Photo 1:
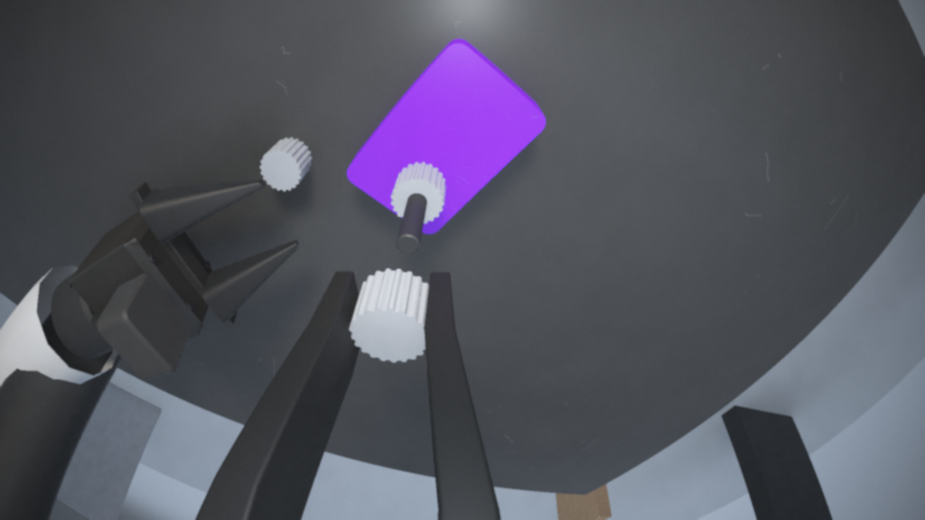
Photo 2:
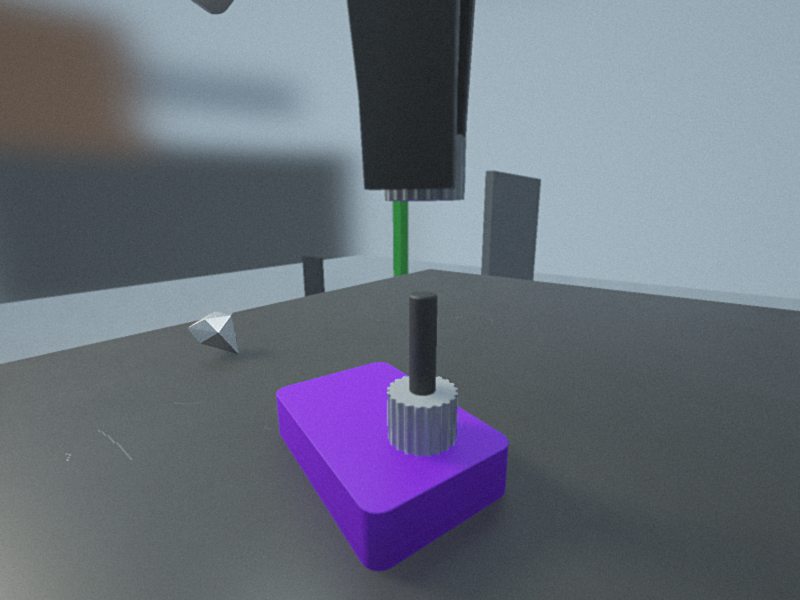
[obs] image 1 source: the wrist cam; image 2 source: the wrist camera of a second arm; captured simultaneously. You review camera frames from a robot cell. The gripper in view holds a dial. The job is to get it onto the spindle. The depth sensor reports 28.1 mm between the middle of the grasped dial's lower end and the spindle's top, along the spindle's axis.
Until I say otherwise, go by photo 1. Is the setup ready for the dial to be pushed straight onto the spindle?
Yes. It's lined up and straight, so push it straight on.

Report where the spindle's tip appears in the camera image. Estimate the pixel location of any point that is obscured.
(407, 245)

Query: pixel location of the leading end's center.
(397, 297)

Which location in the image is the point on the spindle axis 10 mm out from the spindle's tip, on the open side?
(404, 261)

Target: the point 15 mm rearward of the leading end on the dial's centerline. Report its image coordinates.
(390, 332)

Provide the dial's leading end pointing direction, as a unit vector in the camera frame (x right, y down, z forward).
[0.01, -0.61, 0.80]

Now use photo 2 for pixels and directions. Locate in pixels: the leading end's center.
(424, 200)

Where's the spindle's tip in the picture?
(423, 293)

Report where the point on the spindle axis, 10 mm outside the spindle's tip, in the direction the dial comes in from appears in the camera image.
(423, 261)

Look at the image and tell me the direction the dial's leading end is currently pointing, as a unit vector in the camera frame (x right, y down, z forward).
[0.01, 0.97, 0.22]

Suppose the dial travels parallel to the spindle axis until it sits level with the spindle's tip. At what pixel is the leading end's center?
(423, 293)

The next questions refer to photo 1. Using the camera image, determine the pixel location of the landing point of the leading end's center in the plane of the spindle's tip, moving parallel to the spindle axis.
(407, 245)
